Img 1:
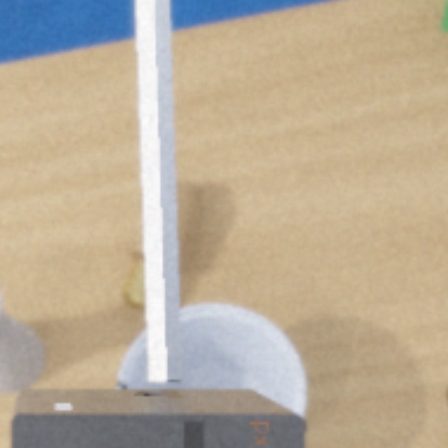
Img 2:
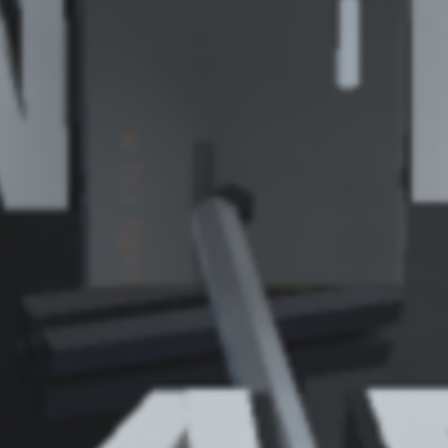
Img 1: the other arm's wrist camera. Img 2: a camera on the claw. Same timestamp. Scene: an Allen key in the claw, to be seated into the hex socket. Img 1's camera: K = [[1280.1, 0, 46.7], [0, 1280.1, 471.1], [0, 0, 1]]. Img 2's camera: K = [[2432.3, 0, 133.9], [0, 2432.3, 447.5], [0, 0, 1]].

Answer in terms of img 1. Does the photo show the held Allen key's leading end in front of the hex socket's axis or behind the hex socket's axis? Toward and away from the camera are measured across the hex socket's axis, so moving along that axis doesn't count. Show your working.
Img 1: leading end at (165, 381), hex socket at (151, 394)
Img 2: leading end at (213, 217), hex socket at (231, 207)
Let g be the gap along the axis, d the offset away from img 1's camera, and s the offset to the right in img 1
s ≈ 1.4 mm
In img 1 it looks 1.3 mm out along the axis: 1.0 g + 0.09 d = 1.3
In img 2 it looks 0.5 mm out along the axis: 0.22 g + 0.94 d - 0.25 s = 0.5
Solving: g = 1.2 mm, d = 0.6 mm
Answer: behind

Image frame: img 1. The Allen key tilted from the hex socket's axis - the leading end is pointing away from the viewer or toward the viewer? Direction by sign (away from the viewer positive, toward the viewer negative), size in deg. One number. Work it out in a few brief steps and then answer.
If it were straight, the Allen key would be seen about 86° from end-on
It's seen about 88° from end-on
Its rear end leans 88 - 86 = 2° away from the viewer, so its leading end points toward the viewer
Answer: -2
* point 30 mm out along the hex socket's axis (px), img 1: (155, 84)
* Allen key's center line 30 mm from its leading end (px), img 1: (155, 74)
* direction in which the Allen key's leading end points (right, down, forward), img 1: [0.04, 0.99, 0.11]
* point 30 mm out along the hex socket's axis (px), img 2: (249, 306)
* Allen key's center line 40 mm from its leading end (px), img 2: (263, 385)
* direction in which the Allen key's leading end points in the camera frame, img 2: [-0.05, -0.35, 0.94]
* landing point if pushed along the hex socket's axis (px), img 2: (212, 214)
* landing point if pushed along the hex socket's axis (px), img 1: (165, 393)

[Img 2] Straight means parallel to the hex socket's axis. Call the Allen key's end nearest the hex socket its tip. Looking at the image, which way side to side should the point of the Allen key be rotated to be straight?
Right

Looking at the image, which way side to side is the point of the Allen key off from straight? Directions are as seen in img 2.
Left

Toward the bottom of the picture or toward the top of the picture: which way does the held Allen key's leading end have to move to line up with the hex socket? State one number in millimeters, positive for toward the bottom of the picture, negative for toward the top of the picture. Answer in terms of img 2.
-0.5
